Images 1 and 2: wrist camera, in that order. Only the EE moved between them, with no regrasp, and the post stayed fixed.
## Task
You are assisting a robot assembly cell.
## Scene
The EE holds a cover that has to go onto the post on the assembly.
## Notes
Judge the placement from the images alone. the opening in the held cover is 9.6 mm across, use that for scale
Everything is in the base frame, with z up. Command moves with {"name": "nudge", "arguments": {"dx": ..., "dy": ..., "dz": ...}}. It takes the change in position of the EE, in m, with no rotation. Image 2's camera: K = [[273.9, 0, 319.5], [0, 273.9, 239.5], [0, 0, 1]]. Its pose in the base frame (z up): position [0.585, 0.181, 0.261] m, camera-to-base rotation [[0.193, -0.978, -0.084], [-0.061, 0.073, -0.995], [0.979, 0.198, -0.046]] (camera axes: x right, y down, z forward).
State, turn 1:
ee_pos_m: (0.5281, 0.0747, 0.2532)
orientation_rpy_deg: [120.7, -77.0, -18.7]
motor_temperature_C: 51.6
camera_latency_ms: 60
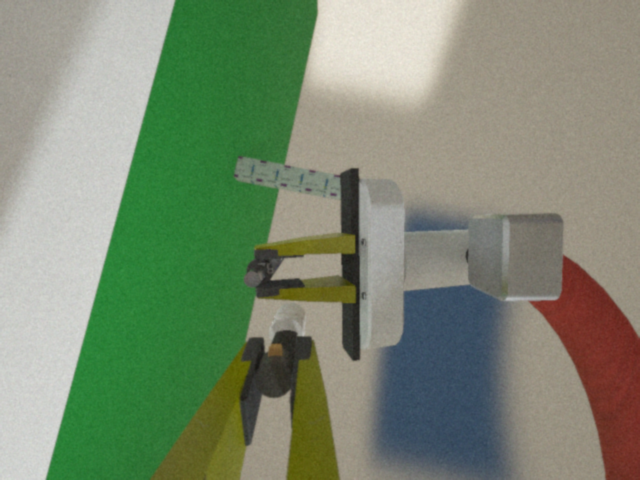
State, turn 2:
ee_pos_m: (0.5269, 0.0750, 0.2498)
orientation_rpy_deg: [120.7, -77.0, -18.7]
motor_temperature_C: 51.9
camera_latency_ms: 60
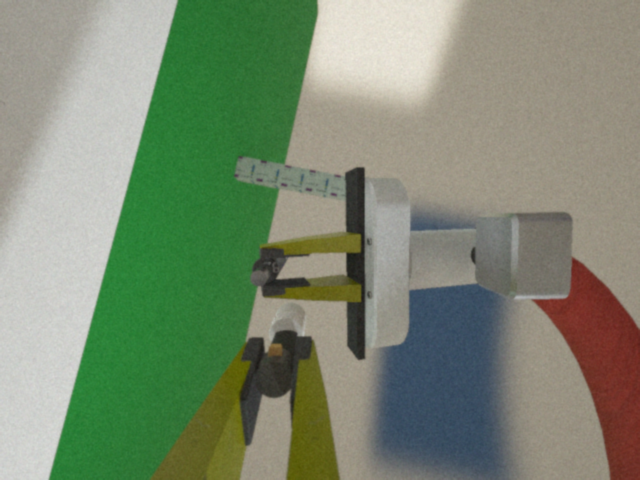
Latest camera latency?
60 ms
